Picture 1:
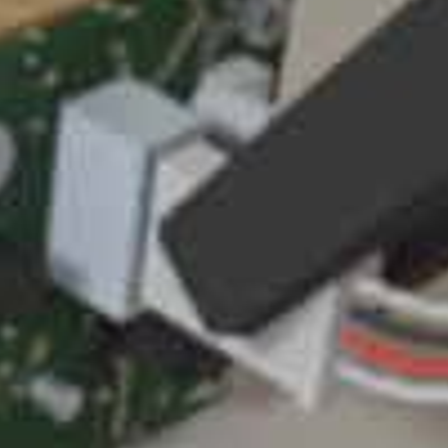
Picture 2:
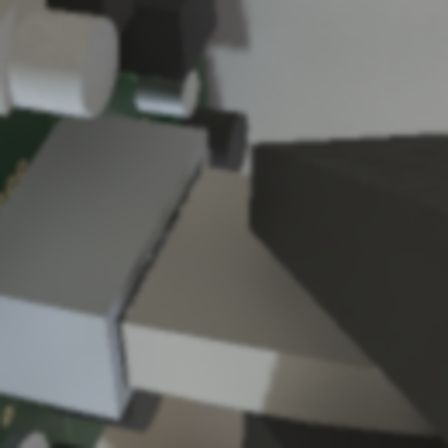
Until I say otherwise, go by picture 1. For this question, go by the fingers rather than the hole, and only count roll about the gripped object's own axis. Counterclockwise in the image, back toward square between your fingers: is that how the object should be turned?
No
